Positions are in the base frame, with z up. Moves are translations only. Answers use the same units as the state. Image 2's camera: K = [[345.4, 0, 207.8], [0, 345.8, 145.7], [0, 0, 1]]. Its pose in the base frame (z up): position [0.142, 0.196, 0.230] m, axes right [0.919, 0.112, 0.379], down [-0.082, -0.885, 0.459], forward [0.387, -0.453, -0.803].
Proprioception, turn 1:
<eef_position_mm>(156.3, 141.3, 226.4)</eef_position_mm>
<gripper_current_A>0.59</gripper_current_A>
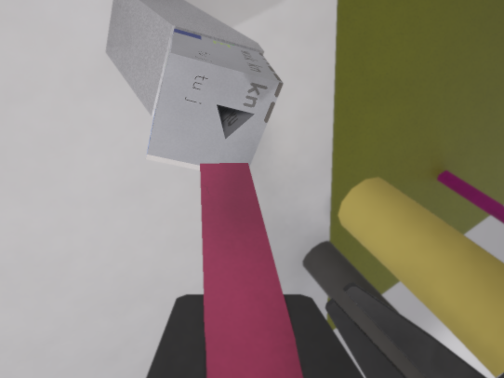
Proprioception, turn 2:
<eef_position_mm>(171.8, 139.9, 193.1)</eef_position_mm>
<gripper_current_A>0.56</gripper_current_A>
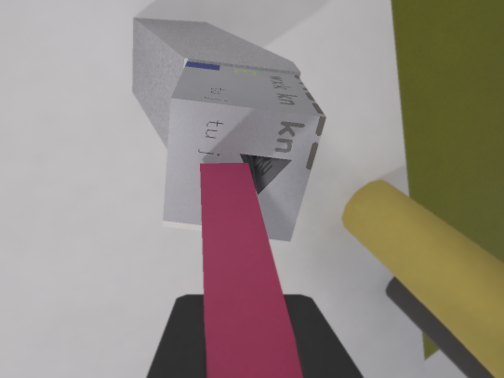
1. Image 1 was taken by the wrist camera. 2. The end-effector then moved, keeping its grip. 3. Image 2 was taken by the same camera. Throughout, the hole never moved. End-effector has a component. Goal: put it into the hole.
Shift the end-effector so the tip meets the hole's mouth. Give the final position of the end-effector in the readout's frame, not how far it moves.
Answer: (182.9, 143.0, 197.6)

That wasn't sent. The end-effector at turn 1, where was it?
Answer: (156.3, 141.3, 226.4)

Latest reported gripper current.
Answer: 0.56 A
